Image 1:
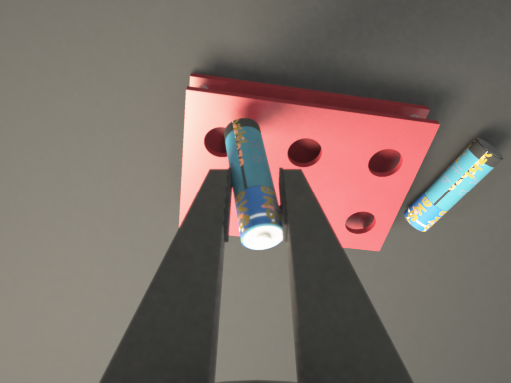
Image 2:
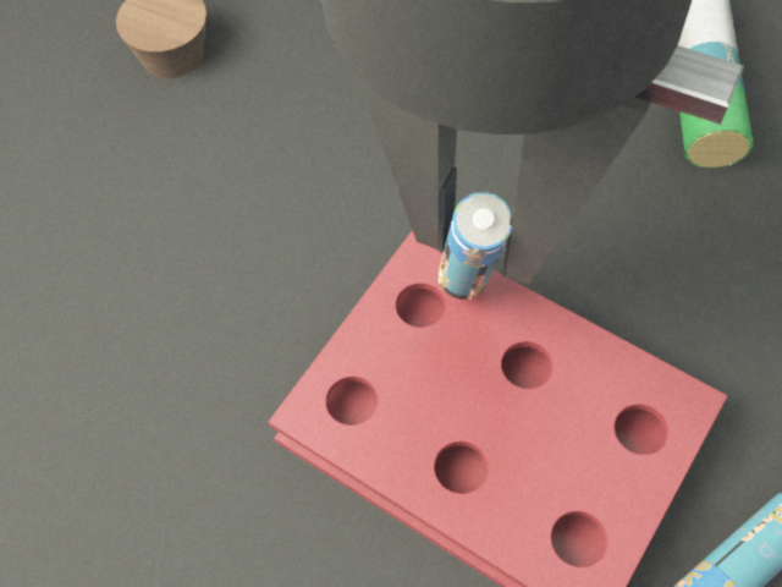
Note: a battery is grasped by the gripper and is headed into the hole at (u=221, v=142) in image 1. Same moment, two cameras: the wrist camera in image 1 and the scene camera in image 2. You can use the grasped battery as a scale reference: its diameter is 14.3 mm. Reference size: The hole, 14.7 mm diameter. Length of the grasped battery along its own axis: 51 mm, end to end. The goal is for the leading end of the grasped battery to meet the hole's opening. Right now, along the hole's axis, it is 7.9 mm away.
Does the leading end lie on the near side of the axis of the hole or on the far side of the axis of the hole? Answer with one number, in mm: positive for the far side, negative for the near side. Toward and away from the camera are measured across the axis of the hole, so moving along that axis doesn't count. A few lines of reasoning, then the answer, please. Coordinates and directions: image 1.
Image 1: leading end at [242, 131], hole at [221, 142]
Image 2: leading end at [462, 275], hole at [420, 305]
Let g be the gap along the axis, d the offset away from image 1's camera, and s the offset to the right in image 1
s ≈ 7.9 mm
In image 1 it looks -5.1 mm out along the axis: 0.53 g + 0.85 d - 0.04 s = -5.1
In image 2 it looks 8.3 mm out along the axis: 0.47 g - 0.77 d - 0.44 s = 8.3
Solving: g = 7.8 mm, d = -10.5 mm
Answer: -10.5
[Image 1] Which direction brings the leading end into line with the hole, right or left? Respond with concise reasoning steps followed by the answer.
Leading end at [242, 131], hole at [221, 142]
Gap along the axis ≈ 7.9 mm
Pushed straight in, it lands at [242, 121]
Its miss has a component of 19.4 px right
Scale that way ≈ 2.45 px/mm
Offset = 19.4 / 2.45 = 7.9 mm
Answer: Left
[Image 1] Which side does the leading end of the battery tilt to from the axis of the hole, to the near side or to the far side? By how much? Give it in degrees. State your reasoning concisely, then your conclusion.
Leading end at [242, 131]
50 mm back along its center line: [263, 238]
If it were straight, that would be at [238, 217]
The difference has a component of 21.9 px to the far side
At about 2.41 px/mm, that's 21.9 / 2.41 = 9.1 mm
Its tail end leans asin(9.1 / 50) = 10° that way, so its leading end points to the near side
Answer: 10° to the near side
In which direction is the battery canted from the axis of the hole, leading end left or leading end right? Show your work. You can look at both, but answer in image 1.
Leading end at [242, 131]
50 mm back along its center line: [263, 238]
If it were straight, that would be at [238, 217]
The difference has a component of 28.1 px right
At about 3.29 px/mm, that's 28.1 / 3.29 = 8.5 mm
Its tail end leans asin(8.5 / 50) = 10° that way, so its leading end points left
Answer: Left
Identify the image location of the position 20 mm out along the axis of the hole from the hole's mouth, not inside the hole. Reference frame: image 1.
[218, 170]
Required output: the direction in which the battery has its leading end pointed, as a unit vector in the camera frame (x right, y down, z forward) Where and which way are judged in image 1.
[-0.15, -0.76, 0.64]
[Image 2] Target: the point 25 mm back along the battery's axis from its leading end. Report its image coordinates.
[472, 250]
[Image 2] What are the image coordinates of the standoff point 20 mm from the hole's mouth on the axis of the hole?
[420, 270]
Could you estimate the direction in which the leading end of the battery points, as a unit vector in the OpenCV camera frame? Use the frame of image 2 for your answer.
[-0.03, 0.25, 0.97]
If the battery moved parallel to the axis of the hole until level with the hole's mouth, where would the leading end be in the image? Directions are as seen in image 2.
[461, 289]
